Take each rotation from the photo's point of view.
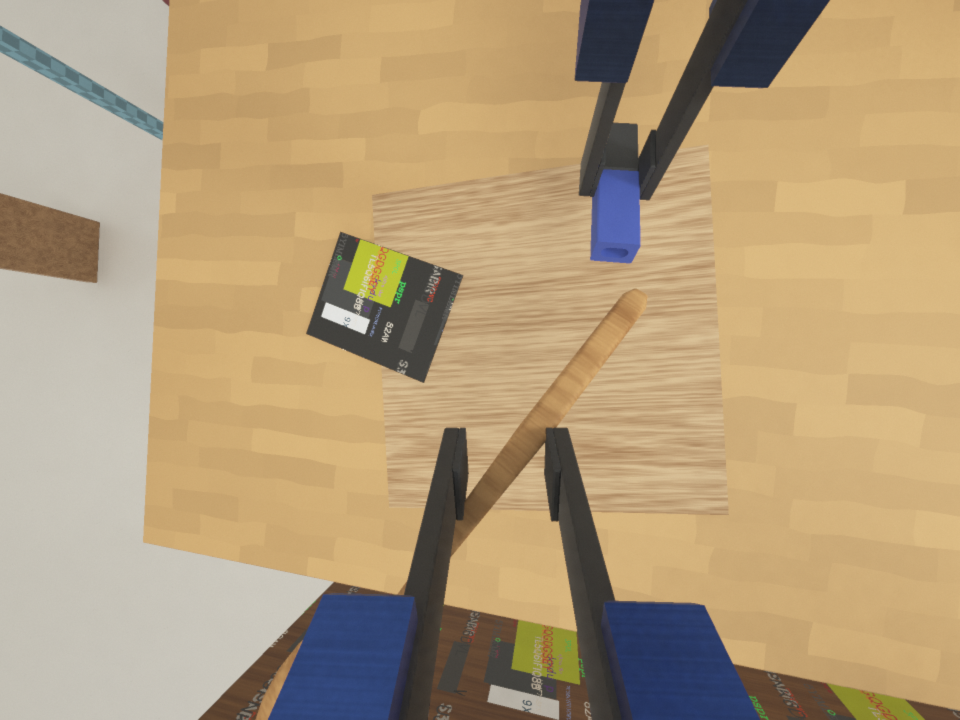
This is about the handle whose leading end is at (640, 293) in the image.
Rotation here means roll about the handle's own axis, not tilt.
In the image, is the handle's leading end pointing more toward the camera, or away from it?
away
